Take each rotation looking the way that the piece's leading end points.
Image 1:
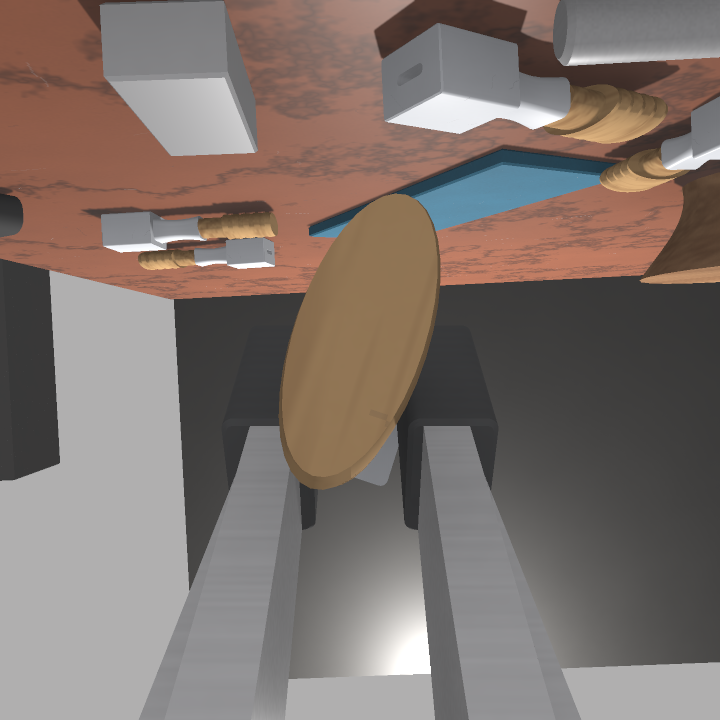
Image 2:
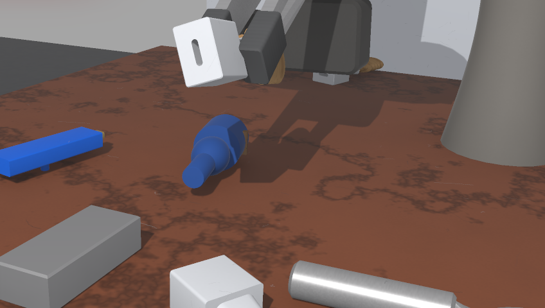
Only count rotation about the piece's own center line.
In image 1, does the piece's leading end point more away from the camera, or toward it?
Away
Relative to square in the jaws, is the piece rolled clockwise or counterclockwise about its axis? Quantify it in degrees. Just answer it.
Clockwise, 18 deg
